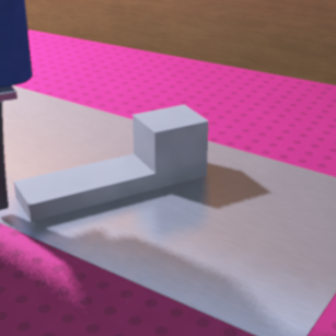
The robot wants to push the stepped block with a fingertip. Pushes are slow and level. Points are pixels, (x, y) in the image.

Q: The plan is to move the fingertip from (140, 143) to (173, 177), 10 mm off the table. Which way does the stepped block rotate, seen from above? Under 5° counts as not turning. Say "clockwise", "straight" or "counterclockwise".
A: clockwise
